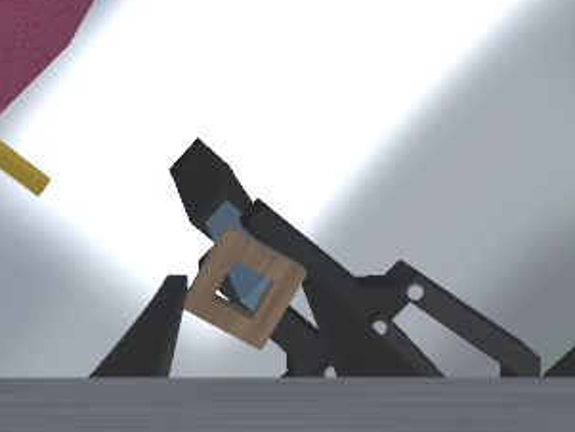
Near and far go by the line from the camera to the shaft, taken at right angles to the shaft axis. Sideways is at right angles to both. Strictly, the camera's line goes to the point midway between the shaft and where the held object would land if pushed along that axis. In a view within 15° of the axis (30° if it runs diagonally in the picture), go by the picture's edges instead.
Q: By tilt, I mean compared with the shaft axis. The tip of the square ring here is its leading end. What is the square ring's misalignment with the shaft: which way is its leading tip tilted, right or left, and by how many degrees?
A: Right, 4 degrees
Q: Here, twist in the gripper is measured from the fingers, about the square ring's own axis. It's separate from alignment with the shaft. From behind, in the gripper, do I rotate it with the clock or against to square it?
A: against
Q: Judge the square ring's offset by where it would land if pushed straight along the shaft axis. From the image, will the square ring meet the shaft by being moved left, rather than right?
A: No
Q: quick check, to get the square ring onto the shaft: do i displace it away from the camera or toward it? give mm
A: away from the camera, 9.0 mm
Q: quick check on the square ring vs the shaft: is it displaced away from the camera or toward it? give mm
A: toward the camera, 9.0 mm
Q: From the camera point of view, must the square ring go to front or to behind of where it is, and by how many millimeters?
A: To behind, 9.0 mm
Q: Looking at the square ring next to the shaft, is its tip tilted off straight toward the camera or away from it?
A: Its tip is tilted off away from the camera.
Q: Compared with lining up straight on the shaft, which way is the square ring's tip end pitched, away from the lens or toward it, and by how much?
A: Away from the lens, 16°
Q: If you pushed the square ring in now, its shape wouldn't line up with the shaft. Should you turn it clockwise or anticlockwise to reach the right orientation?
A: Turn it clockwise.
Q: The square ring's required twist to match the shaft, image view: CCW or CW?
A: CW
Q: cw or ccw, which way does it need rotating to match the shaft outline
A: cw
